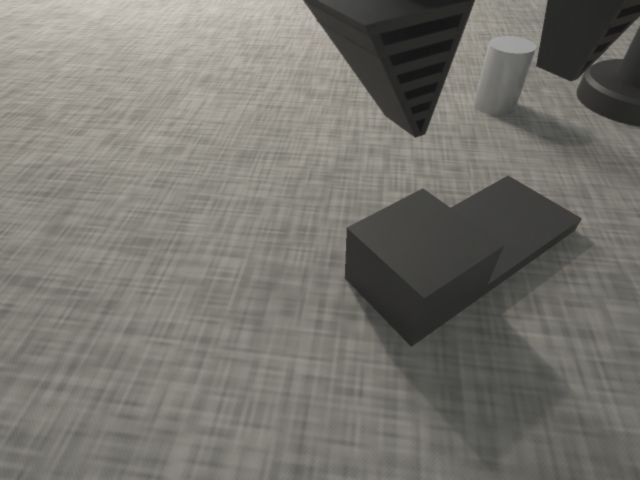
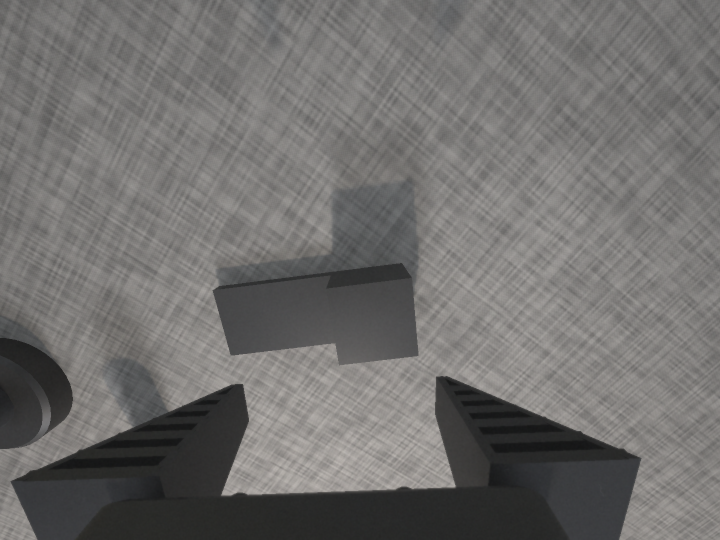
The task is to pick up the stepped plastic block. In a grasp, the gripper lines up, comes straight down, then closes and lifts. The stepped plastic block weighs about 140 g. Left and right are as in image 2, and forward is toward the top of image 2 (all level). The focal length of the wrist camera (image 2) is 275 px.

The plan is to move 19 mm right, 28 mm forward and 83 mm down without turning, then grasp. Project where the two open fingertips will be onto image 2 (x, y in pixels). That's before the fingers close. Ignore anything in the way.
(319, 276) and (432, 271)

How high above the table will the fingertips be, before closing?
24 mm

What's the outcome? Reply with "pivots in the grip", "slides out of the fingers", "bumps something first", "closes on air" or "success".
success
